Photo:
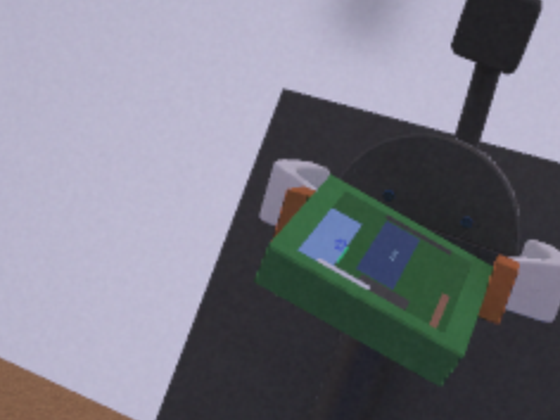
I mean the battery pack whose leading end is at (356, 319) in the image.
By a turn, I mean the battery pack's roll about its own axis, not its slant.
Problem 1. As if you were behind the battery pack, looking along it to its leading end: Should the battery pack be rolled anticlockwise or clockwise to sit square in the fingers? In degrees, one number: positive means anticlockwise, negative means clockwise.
-12

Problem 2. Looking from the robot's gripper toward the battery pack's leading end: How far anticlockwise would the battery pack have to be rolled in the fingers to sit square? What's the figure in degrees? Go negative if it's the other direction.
-12

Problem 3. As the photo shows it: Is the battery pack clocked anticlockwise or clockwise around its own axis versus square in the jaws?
Clockwise
